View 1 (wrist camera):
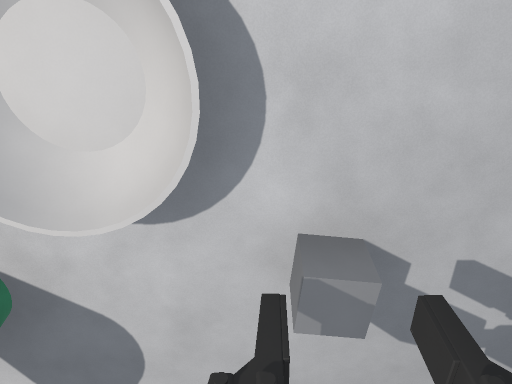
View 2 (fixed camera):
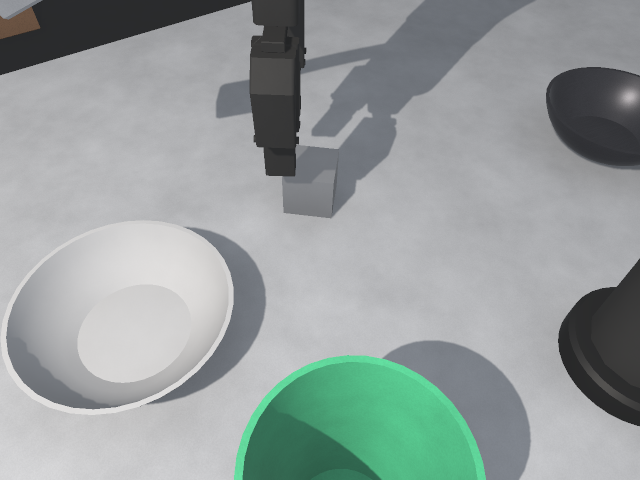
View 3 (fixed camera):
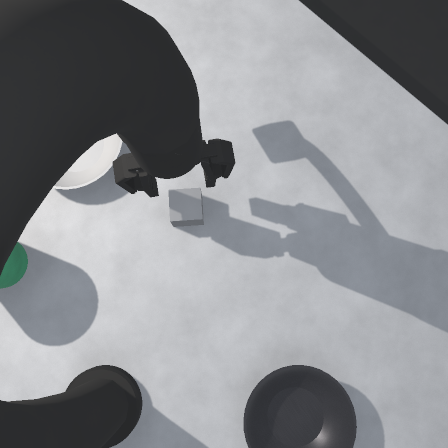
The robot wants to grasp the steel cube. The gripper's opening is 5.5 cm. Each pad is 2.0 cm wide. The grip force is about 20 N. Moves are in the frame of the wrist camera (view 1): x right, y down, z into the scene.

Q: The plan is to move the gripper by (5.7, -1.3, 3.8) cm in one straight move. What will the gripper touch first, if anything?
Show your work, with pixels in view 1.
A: Path of the gripper's tip: (349, 311) to (436, 264)
Height above the table: 6.0 cm to 1.8 cm
After 3.7 cm, a finger hits the steel cube at (343, 279).
Answer: The steel cube

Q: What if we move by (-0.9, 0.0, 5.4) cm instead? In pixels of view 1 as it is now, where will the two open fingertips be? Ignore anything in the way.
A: (261, 280) and (356, 280)

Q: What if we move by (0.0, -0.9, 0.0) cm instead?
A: (285, 291) and (413, 292)
